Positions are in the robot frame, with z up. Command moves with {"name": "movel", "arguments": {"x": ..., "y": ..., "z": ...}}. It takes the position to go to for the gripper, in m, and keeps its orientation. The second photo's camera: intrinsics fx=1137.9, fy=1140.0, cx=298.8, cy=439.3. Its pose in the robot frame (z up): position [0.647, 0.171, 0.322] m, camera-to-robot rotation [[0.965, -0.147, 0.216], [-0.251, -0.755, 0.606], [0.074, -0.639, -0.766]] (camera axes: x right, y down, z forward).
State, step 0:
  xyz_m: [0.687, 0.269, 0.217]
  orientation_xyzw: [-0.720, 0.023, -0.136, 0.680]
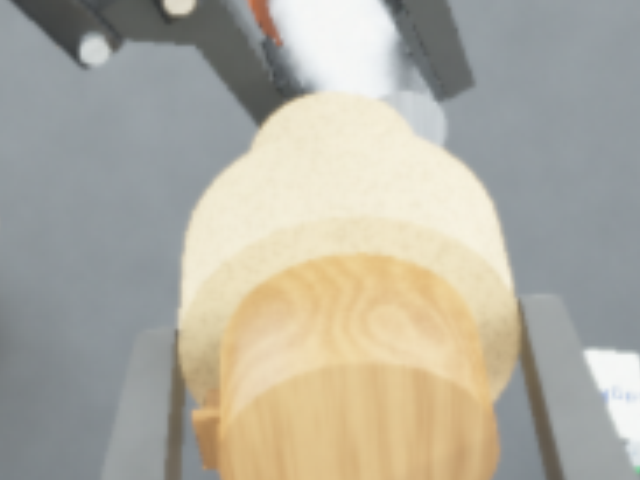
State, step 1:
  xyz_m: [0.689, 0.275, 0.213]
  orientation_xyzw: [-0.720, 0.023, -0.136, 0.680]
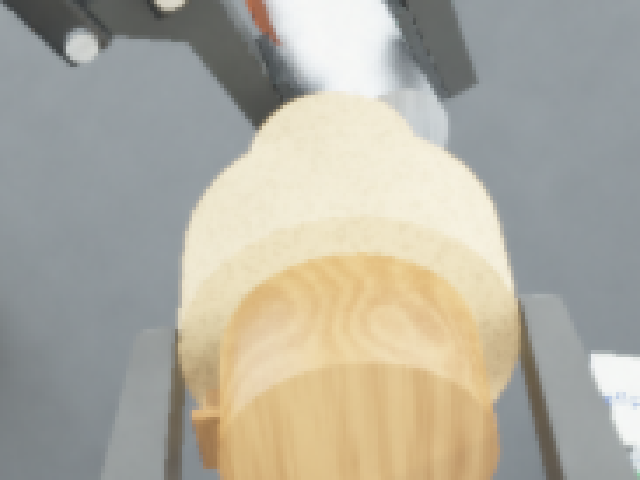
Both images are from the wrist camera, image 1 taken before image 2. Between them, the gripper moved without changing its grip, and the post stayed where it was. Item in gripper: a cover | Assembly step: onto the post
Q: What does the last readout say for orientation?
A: [-0.720, 0.023, -0.136, 0.680]
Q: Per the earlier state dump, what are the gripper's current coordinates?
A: [0.689, 0.275, 0.213]
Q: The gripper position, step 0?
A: [0.687, 0.269, 0.217]
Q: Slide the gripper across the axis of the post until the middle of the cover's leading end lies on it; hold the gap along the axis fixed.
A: {"name": "movel", "arguments": {"x": 0.700, "y": 0.275, "z": 0.214}}
